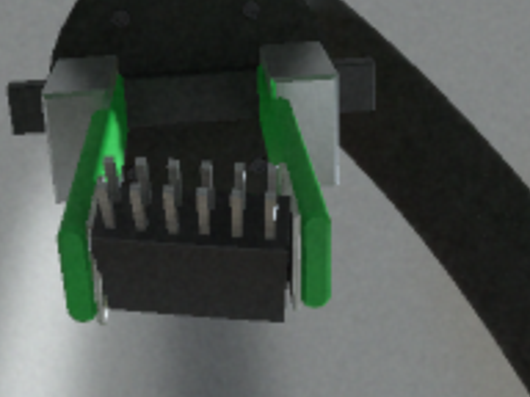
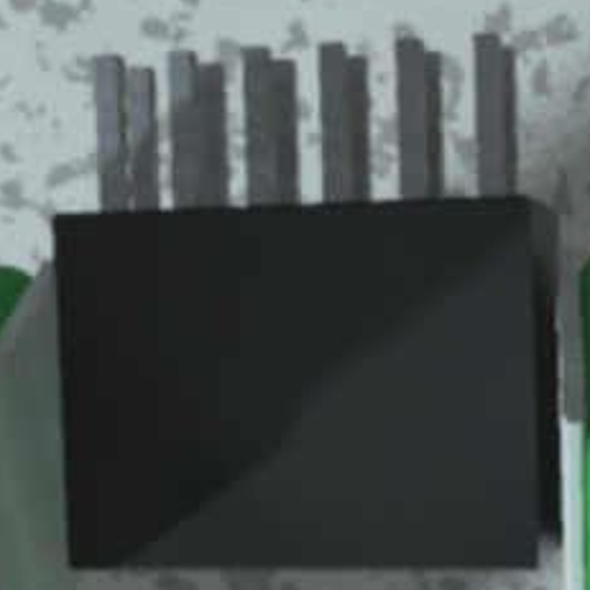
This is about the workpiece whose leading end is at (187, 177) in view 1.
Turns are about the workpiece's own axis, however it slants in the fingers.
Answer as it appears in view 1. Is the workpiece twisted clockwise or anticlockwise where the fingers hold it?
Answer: clockwise

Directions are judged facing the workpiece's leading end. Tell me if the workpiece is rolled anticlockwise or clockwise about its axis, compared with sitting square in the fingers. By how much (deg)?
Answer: 9 degrees clockwise

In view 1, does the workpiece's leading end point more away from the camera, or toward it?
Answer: toward
